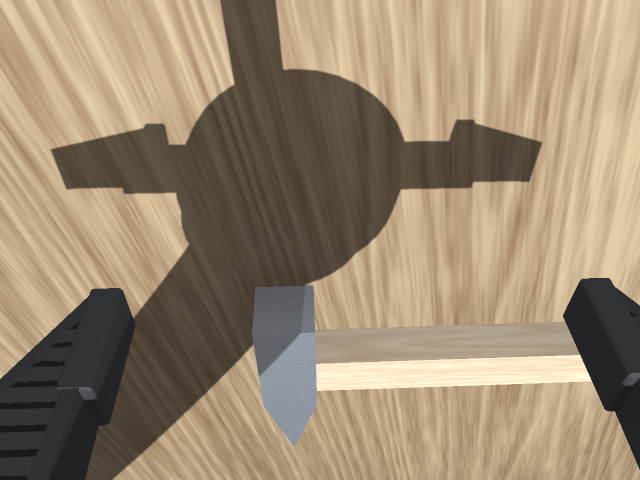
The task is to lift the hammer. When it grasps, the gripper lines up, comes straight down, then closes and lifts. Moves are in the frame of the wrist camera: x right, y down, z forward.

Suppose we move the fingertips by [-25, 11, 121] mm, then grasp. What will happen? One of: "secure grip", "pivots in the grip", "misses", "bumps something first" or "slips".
misses

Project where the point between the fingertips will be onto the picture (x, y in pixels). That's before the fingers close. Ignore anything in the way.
[279, 295]

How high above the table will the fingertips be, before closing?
17 mm

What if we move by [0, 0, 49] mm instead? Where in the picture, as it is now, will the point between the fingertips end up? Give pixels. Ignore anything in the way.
[343, 284]

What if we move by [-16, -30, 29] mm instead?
[286, 181]
